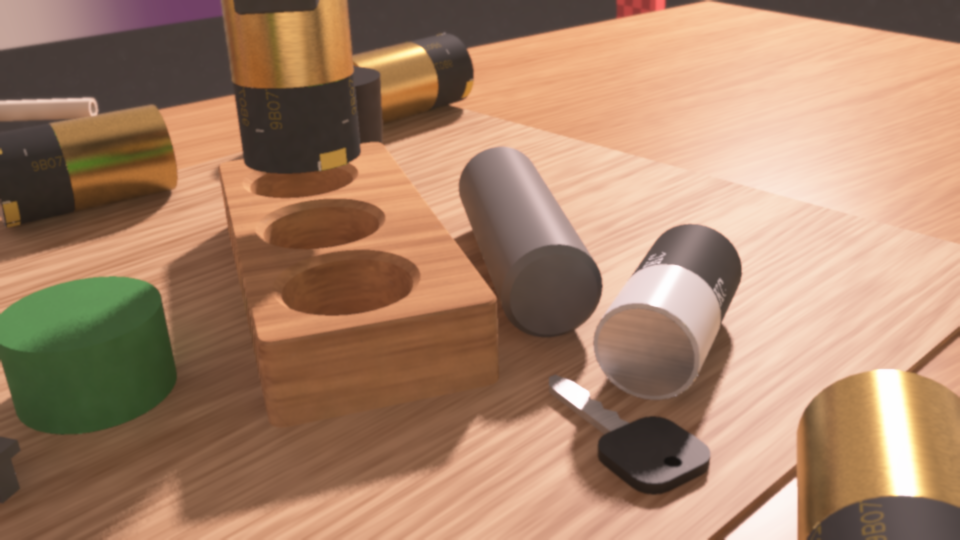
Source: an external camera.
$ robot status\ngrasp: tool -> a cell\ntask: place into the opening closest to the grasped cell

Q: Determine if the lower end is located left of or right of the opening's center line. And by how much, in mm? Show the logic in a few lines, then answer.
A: Lower end at [303, 157], opening at [321, 222]
Gap along the axis ≈ 18.8 mm
Pushed straight in, it lands at [310, 218]
Its miss has a component of 10.0 px left
Scale that way ≈ 3.47 px/mm
Offset = 10.0 / 3.47 = 2.9 mm
Answer: left, 2.9 mm

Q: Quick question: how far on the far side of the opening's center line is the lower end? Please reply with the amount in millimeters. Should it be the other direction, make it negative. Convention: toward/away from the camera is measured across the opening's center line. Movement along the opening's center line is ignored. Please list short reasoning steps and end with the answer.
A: Lower end at [303, 157], opening at [321, 222]
Gap along the axis ≈ 18.8 mm
Pushed straight in, it lands at [310, 218]
Its miss has a component of 5.3 px away from the camera
Scale that way ≈ 1.3 px/mm
Offset = 5.3 / 1.3 = 4.1 mm
Answer: 4.1

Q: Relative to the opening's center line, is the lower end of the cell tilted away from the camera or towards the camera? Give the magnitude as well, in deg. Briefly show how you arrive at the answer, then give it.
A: If it were straight, the cell would be seen about 71° from end-on
It's seen about 74° from end-on
Its top leans 74 - 71 = 3° away from the camera, so its lower end points towards the camera
Answer: towards, 3°

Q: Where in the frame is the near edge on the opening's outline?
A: [324, 245]

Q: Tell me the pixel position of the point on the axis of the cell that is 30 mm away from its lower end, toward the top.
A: [290, 51]

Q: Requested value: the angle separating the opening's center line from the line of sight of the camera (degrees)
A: 68°
